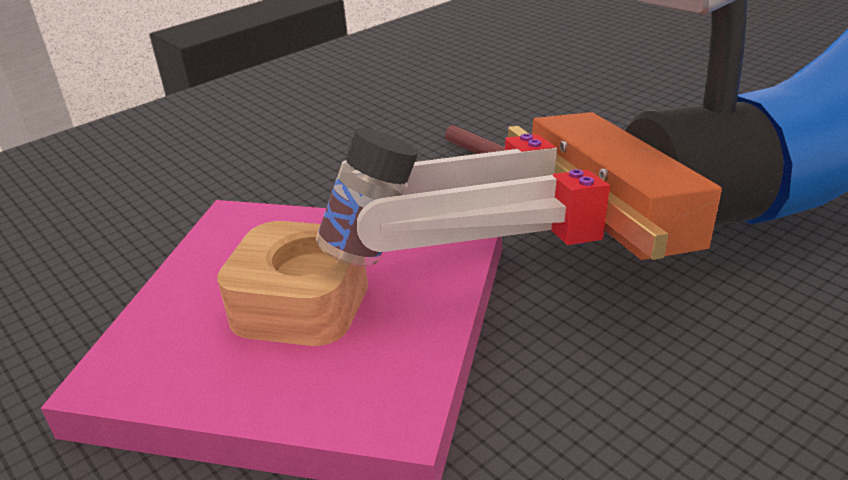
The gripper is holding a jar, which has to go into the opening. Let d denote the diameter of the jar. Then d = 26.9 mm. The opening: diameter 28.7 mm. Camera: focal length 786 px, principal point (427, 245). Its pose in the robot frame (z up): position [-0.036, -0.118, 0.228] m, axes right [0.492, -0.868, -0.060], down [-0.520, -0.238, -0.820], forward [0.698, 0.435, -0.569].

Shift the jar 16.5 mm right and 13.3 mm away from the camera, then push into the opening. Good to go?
No. That move goes the wrong way. Swing the jar's back end 26 deg left and 10 deg toward the camera, pivoting on its bottom. Shift the jar 16.5 mm left and 13.3 mm away from the camera. Then slide it straight in.

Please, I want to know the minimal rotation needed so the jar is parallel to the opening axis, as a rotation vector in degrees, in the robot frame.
[-14, -24, 0]

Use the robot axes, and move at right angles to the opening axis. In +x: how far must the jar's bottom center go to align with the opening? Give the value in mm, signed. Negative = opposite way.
-0.7

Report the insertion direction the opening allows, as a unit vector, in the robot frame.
[0.00, 0.00, -1.00]
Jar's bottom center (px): (346, 252)
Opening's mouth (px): (305, 252)
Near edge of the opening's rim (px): (307, 272)
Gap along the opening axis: 5.5 mm
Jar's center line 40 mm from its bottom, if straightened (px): (333, 165)
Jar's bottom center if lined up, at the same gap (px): (303, 241)
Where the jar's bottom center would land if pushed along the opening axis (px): (348, 264)
